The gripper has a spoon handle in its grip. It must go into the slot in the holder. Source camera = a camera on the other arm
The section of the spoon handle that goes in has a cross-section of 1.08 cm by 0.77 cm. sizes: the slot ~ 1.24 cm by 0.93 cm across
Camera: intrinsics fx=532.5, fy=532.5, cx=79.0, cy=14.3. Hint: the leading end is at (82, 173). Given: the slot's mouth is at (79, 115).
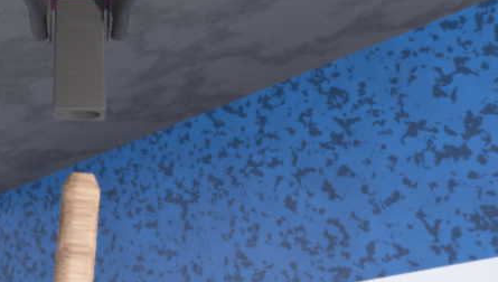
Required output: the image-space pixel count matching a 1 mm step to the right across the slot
3.4
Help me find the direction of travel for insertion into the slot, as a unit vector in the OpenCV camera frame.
[0.00, -0.90, 0.44]
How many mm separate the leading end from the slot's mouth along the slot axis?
15.8 mm
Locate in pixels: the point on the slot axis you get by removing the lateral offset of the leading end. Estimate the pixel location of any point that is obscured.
(79, 170)
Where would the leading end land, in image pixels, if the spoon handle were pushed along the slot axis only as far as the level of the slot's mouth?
(82, 119)
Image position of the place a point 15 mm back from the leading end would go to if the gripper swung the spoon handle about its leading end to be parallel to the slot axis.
(82, 229)
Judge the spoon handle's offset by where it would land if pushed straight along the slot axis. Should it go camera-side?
Yes.
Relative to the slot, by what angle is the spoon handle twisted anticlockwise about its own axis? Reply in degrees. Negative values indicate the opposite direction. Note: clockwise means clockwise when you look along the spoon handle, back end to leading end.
-14
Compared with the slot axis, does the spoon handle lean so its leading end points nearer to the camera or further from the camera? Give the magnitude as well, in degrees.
nearer, 7°
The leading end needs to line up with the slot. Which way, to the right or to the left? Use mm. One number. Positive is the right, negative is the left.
-0.9
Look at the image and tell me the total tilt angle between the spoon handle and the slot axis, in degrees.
9°
